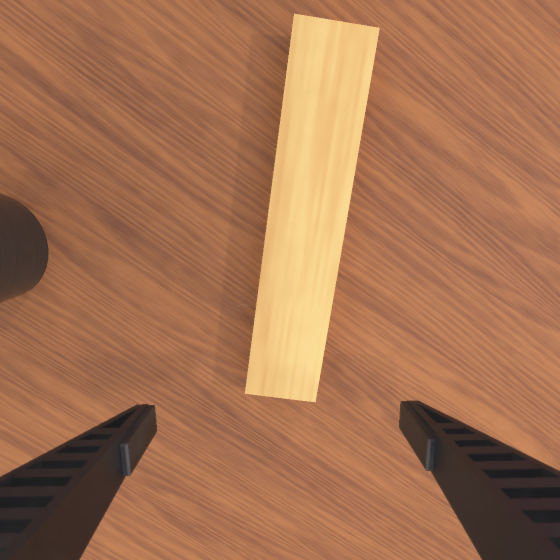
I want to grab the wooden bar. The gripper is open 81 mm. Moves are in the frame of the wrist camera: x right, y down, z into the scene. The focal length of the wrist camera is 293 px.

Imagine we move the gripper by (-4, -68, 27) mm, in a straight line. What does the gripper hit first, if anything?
Nothing
